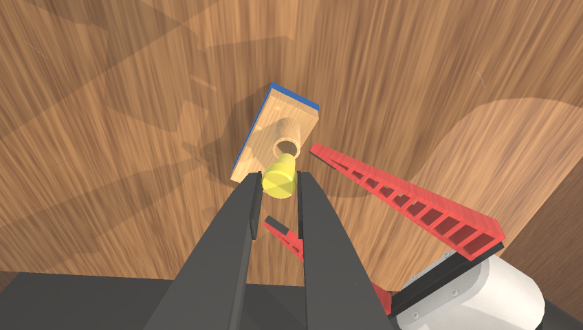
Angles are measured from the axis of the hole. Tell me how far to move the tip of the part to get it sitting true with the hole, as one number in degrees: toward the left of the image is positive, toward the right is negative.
9.6°
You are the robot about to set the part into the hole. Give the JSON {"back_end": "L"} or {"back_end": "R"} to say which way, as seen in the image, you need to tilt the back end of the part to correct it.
{"back_end": "R"}
